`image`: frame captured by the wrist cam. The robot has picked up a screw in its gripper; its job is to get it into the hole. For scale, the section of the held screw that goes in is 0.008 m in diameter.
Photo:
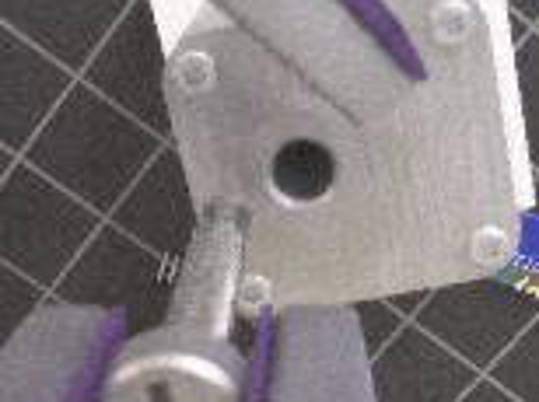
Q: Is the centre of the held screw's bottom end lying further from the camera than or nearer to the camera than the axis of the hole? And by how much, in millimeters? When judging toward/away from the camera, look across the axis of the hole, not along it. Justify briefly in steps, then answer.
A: Tip at (226, 220), hole at (302, 173)
Gap along the axis ≈ 6.8 mm
Pushed straight in, it lands at (230, 204)
Its miss has a component of 43.9 px further from the camera
Scale that way ≈ 6.52 px/mm
Offset = 43.9 / 6.52 = 6.7 mm
Answer: 6.7 mm further
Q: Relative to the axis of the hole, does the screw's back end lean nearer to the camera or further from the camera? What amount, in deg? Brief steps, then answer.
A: If it were straight, the screw would be seen about 21° from end-on
It's seen about 21° from end-on
Its back end leans 21 - 21 = 0°
Answer: 0°
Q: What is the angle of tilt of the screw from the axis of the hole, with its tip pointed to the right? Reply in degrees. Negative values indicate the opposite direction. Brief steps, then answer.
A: Tip at (226, 220)
30 mm back along its center line: (202, 311)
If it were straight, that would be at (202, 311)
The difference has a component of 0.0 px to the right
At about 8.67 px/mm, that's 0.0 / 8.67 = 0.0 mm
Its back end leans asin(0.0 / 30) = 0° that way
Answer: 0
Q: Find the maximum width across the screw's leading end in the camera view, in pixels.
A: 55
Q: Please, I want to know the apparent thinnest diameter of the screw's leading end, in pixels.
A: 51
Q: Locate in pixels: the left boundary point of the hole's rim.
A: (271, 167)
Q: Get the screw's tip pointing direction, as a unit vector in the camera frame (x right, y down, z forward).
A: [-0.02, -0.37, 0.93]
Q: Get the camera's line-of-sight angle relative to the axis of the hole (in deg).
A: 18
